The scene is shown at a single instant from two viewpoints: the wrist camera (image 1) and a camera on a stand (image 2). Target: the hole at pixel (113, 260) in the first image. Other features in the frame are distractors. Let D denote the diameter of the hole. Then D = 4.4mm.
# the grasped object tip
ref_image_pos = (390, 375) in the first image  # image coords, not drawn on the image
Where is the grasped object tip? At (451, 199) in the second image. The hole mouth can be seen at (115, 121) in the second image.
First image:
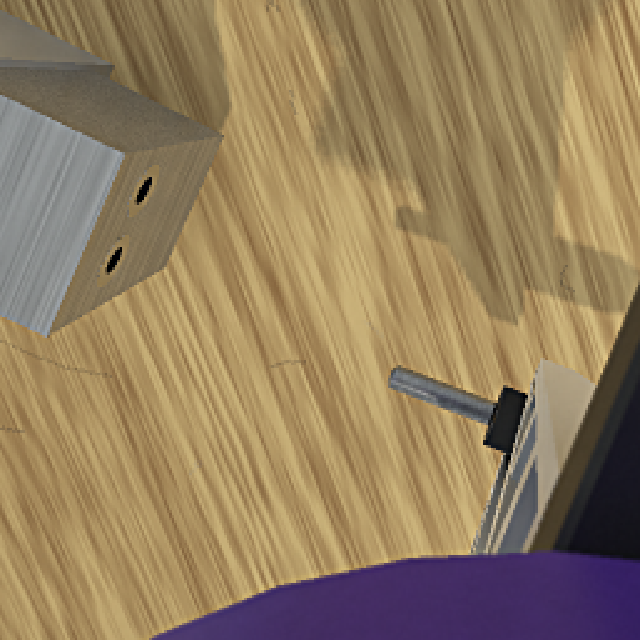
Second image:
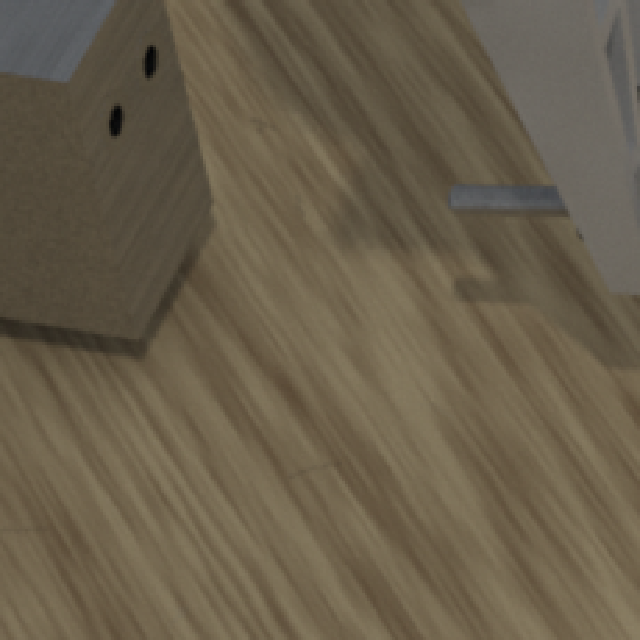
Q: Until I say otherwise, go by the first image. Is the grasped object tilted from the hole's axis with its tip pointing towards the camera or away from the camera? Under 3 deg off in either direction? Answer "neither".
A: away

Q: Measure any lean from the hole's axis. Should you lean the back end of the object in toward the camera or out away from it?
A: away

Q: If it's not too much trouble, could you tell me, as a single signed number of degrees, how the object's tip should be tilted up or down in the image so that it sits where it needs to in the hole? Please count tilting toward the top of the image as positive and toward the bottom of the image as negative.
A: +4°

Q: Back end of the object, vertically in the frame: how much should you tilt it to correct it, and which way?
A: 4°, down

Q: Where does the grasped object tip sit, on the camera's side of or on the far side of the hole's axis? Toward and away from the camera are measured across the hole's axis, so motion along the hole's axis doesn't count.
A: far side
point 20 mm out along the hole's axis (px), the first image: (234, 317)
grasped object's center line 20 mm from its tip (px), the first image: (505, 419)
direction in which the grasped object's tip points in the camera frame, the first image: [-0.93, -0.36, 0.00]
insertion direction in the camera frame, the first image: [-0.89, -0.44, -0.09]
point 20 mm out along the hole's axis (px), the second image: (257, 143)
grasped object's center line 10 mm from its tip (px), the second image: (525, 201)
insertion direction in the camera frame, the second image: [-0.96, -0.19, 0.22]
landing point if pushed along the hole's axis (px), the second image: (125, 148)
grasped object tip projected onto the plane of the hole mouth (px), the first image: (128, 251)
